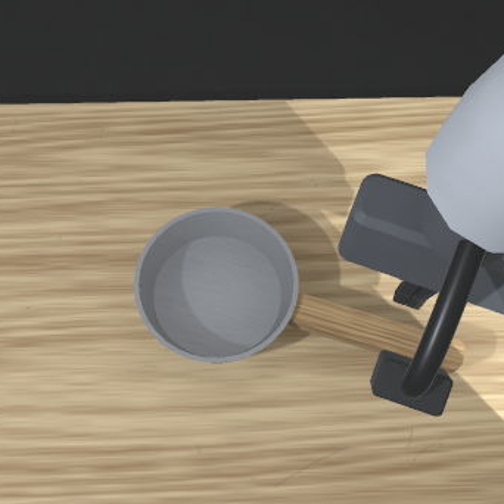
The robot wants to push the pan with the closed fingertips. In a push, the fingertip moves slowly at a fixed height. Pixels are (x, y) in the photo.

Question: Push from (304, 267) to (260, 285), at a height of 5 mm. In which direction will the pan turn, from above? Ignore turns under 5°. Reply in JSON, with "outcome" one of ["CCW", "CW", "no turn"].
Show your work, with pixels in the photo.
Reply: In the photo, it goes mostly left.
The center of mass is at (233, 295).
The push's line passes through the center of mass.
Pushing left, through the center of mass, slides it with almost no turn.
Answer: {"outcome": "no turn"}
